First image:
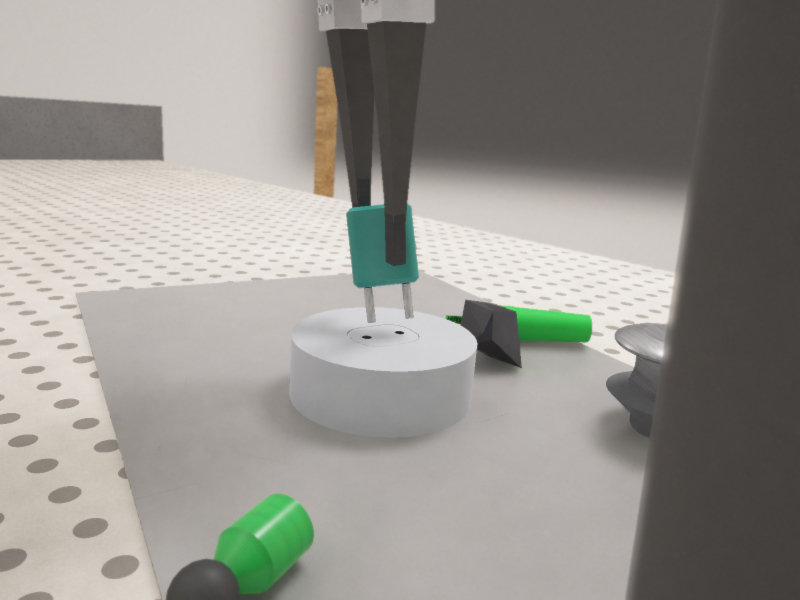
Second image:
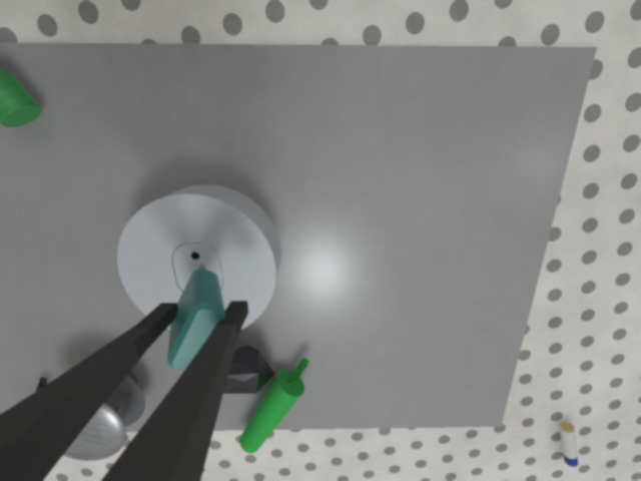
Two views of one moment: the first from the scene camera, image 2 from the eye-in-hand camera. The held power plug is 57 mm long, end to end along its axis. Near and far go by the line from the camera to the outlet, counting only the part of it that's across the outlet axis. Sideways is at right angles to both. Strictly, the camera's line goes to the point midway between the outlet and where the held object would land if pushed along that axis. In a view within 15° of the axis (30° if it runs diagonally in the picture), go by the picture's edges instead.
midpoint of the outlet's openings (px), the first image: [383, 334]
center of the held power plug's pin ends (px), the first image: [390, 320]
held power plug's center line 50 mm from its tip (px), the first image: [379, 221]
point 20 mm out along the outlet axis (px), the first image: [386, 296]
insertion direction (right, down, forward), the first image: [-0.07, 0.96, 0.28]
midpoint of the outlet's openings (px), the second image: [197, 270]
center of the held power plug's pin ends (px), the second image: [194, 281]
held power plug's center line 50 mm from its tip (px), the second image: [196, 330]
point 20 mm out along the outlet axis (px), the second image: [184, 286]
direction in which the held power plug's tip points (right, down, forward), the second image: [-0.36, -0.31, 0.88]
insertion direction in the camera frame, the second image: [-0.02, -0.33, 0.94]
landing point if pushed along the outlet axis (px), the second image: [199, 276]
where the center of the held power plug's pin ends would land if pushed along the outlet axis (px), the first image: [389, 334]

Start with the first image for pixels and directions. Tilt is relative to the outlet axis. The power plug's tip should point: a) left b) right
a

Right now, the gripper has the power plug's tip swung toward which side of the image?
Right

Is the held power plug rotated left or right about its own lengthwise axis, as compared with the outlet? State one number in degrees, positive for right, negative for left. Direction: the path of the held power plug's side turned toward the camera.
-32

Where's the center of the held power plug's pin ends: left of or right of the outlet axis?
right

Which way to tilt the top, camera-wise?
Toward the camera.

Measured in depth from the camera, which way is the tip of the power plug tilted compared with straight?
Toward the camera

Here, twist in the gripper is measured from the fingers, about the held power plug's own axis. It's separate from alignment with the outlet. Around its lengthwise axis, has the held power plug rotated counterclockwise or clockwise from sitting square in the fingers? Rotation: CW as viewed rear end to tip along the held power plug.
clockwise

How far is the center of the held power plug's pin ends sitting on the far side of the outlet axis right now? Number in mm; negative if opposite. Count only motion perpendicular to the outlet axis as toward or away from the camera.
2

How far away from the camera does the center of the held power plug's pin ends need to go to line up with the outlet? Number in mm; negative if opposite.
-2
